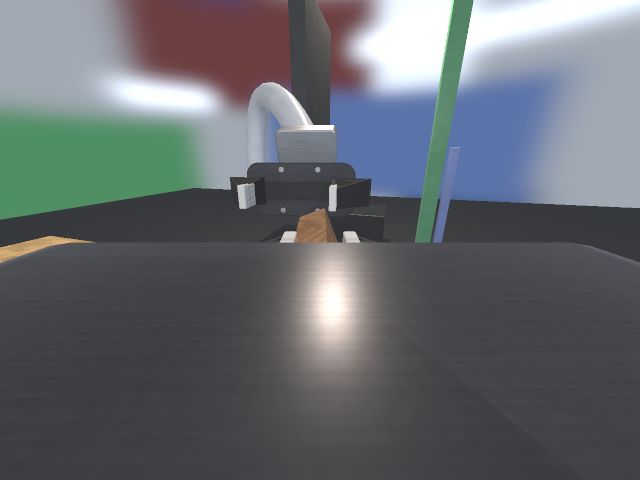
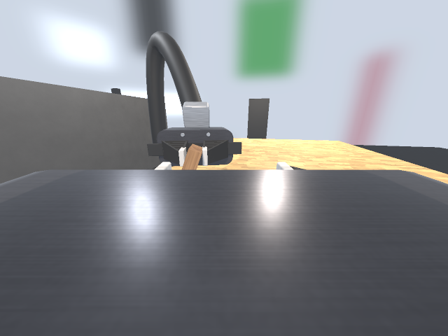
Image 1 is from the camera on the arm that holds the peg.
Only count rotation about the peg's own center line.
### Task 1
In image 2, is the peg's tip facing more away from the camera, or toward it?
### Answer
toward
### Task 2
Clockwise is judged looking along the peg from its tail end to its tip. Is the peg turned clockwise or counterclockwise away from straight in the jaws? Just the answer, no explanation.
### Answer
counterclockwise
